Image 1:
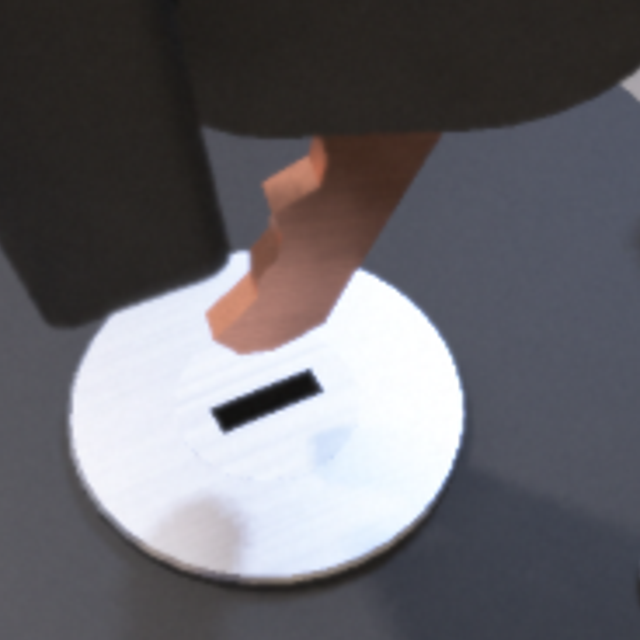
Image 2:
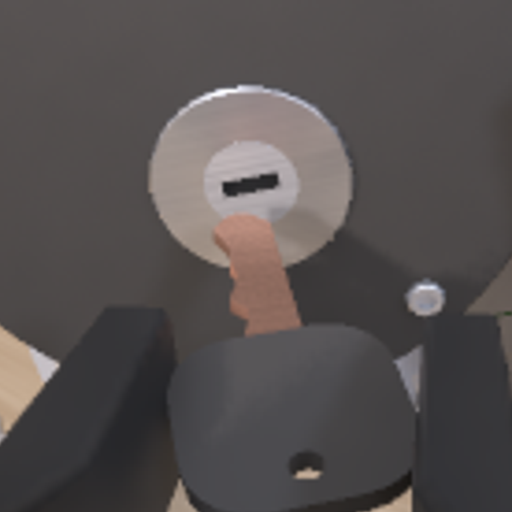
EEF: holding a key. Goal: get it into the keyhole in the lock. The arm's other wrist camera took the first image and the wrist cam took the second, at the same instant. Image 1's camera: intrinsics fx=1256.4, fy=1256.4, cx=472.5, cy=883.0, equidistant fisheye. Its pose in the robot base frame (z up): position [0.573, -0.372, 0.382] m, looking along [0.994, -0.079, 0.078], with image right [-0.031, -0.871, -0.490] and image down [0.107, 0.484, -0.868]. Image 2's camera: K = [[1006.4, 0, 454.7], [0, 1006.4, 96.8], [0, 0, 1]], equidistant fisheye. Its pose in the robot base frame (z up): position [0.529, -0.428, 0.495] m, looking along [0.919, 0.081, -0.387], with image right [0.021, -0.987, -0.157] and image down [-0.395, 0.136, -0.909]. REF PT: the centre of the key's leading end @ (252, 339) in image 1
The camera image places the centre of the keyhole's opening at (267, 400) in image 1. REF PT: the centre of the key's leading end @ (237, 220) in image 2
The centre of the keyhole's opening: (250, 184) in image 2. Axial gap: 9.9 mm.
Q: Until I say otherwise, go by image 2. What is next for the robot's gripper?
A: Tilt the key's back end 13 deg to the left and 6 deg toward the viewer, pivoting on its tip. Twist it 9 deg anticlockwise, as seen from its back end. Move the key 1 mm to the right and 1 mm toward the viewer. Then slide it straight in.
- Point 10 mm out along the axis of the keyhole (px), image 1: (270, 327)
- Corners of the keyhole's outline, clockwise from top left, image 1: (208, 409), (310, 368), (325, 392), (223, 434)
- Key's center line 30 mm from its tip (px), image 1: (397, 66)
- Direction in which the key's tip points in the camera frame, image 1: [-0.39, 0.11, 0.92]
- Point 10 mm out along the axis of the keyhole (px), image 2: (247, 216)
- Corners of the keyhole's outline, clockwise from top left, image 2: (220, 182), (277, 171), (281, 187), (225, 197)
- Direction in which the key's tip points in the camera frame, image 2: [-0.32, -0.48, 0.82]
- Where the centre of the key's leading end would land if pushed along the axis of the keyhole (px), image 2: (241, 189)
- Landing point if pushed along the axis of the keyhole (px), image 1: (251, 411)
